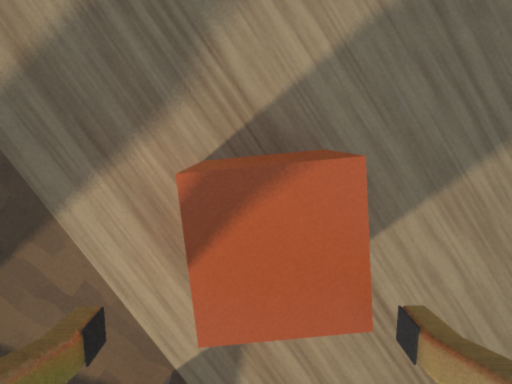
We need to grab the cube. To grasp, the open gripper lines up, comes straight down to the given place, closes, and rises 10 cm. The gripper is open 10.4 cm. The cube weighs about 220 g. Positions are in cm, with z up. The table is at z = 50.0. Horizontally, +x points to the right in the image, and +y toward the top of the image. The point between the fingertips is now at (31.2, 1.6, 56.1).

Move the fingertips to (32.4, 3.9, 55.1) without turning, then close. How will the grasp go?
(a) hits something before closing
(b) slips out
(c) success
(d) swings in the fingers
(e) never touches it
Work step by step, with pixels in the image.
Open fingertips: (144, 251) and (421, 250)
Their height above the table: 5.1 cm
Way in: clear.
The fingers overlap it by 1.1 cm from their tips.
Width at the pads: 6.3 cm
Once gripped, the pads press on it about 5° from head-on.
Weight: about 220 g
Center of mass: (272, 231), 0.2 cm horizontally from the middle of where it's gripped
The pads can hold that.
Answer: c

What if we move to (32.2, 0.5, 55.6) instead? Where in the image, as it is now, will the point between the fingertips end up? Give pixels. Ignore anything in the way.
(278, 342)

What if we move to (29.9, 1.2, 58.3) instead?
(207, 374)

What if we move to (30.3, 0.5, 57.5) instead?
(224, 378)
